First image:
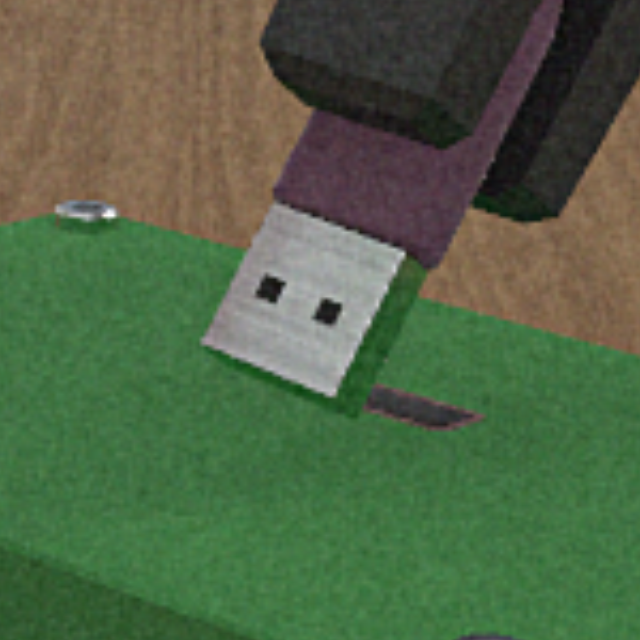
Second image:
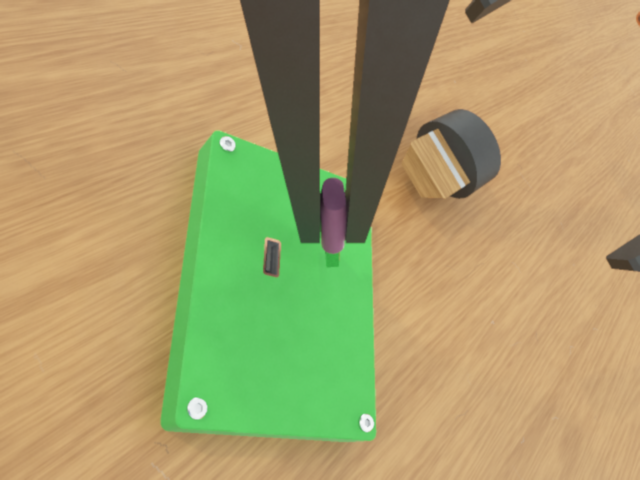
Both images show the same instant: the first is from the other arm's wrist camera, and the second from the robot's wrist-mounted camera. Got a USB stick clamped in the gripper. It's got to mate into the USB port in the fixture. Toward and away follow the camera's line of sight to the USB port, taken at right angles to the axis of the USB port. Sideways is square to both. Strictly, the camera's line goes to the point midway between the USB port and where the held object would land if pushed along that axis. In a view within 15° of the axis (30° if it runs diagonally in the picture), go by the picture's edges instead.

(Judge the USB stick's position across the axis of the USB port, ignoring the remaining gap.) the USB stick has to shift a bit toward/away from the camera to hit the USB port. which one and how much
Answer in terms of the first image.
away, 18.8 mm
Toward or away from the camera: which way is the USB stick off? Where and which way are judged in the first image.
Toward the camera
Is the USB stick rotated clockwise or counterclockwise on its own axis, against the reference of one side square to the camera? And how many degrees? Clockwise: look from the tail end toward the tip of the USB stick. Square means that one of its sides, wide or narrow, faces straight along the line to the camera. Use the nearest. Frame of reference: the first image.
33° clockwise
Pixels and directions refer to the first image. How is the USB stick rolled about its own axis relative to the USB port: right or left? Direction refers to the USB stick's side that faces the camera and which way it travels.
Right
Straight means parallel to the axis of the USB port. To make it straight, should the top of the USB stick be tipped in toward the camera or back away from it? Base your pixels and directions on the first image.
It should be tipped 25 degrees in toward the camera.
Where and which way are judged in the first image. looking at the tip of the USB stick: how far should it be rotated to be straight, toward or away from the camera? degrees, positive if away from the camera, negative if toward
+25°
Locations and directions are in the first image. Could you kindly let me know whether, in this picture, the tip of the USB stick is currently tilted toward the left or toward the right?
The tip is tilted toward the left.
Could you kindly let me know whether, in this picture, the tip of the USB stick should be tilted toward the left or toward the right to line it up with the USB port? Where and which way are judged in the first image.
The tip should be tilted toward the right.
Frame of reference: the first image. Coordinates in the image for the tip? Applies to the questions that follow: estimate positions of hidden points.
(276, 383)
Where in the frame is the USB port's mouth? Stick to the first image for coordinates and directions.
(393, 403)
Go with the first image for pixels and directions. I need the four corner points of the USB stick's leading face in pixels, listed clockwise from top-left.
(197, 345), (330, 400), (357, 422), (225, 367)
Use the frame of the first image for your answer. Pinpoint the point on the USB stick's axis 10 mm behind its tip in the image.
(339, 259)
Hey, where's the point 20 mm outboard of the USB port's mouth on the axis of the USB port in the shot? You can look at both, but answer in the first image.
(407, 149)
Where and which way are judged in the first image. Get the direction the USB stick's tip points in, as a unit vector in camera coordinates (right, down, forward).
[-0.46, 0.85, -0.25]
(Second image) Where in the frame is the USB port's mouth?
(272, 257)
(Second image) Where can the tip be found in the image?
(331, 252)
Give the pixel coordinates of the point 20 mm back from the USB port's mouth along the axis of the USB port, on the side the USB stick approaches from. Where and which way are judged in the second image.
(302, 237)
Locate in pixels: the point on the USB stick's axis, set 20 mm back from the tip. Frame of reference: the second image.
(332, 224)
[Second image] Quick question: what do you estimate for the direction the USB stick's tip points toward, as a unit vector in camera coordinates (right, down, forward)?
[0.00, 0.48, 0.88]
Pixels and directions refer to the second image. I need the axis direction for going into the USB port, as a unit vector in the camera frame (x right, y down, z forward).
[-0.55, 0.34, 0.76]
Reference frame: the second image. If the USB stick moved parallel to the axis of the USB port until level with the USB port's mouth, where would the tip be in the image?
(320, 258)
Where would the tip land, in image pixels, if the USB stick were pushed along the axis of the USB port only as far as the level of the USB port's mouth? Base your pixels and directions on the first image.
(272, 474)
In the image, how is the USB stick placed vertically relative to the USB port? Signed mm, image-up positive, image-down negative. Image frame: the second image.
-9.2 mm
